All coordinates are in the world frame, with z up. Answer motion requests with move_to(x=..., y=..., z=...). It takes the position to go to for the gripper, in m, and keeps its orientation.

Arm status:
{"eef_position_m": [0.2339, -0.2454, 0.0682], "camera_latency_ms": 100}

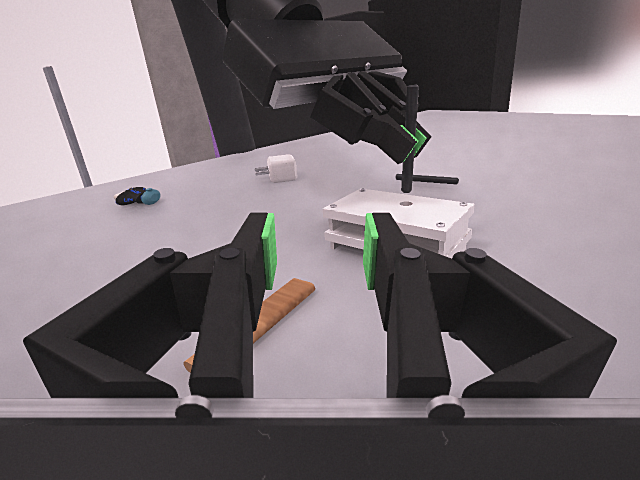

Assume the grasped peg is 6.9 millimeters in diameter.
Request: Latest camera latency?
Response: 100 ms
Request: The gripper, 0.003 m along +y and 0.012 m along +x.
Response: move_to(x=0.2459, y=-0.2424, z=0.0682)
